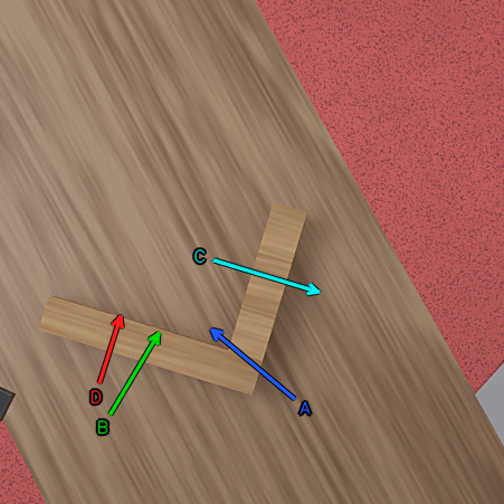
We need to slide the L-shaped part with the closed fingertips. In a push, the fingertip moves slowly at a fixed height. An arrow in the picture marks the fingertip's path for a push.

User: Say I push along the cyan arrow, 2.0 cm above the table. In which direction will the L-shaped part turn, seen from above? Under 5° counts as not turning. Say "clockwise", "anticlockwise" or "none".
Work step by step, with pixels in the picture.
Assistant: The push goes from [214, 260] to [317, 291].
In the picture, it goes mostly right.
The center of mass is at [199, 318].
The push's line passes above the center of mass.
Pushing right, above the center of mass, turns it clockwise.
Answer: clockwise
